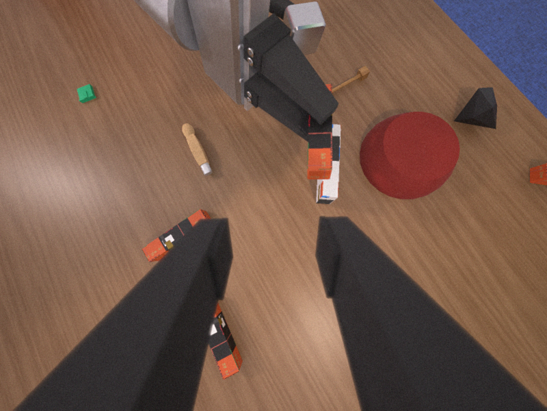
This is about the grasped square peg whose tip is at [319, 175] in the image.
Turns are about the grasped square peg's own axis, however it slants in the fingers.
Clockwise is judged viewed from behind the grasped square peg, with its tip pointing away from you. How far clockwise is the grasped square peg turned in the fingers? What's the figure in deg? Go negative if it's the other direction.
17
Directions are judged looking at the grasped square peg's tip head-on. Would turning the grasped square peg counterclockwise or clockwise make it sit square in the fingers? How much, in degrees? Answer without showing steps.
17° clockwise
